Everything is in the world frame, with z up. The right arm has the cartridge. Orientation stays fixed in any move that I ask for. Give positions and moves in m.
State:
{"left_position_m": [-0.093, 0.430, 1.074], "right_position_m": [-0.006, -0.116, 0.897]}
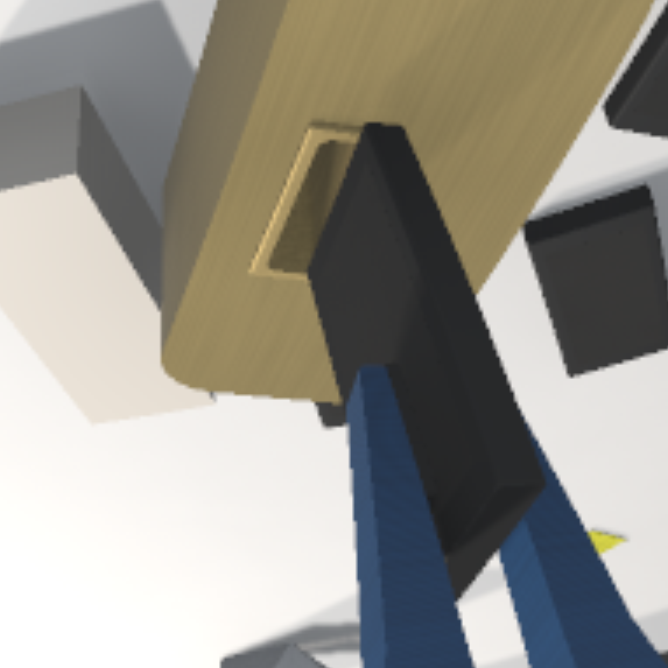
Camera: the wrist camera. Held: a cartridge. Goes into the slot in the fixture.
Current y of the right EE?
-0.116
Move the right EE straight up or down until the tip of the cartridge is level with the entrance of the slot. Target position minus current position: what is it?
[0.000, 0.000, -0.005]
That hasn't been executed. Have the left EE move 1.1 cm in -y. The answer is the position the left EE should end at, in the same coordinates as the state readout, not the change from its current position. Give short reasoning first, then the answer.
Now at [-0.093, 0.430, 1.074]
Move by [0.000, -0.011, 0.000]
x: -0.093 + 0.000 = -0.093
y: 0.430 - 0.011 = 0.419
z: 1.074 + 0.000 = 1.074
Answer: [-0.093, 0.419, 1.074]
